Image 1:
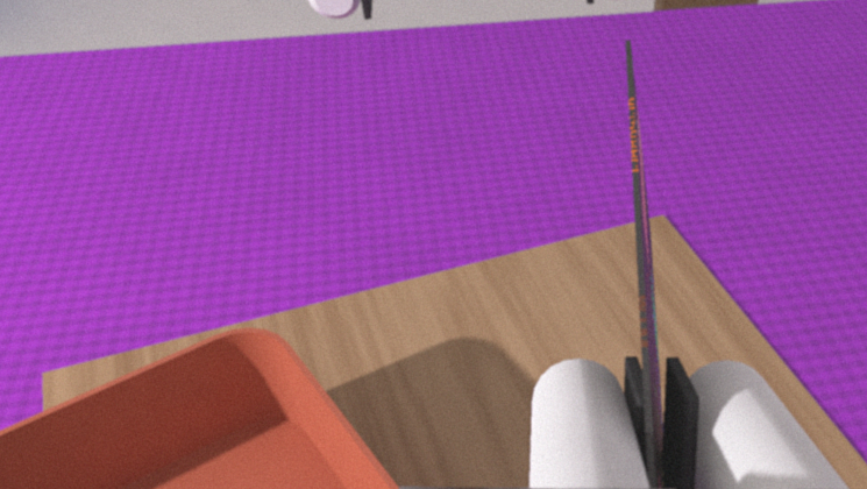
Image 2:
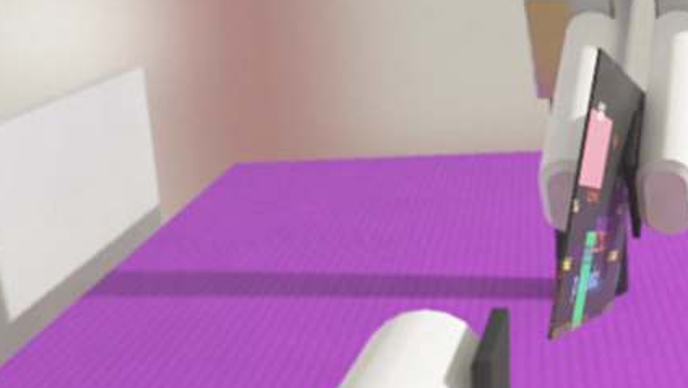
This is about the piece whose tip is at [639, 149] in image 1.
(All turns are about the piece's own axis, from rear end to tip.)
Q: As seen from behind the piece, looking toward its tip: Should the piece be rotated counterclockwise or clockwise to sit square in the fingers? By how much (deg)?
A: Clockwise, 10°
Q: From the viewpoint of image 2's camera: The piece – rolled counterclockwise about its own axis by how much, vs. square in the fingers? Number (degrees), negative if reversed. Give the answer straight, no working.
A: -10
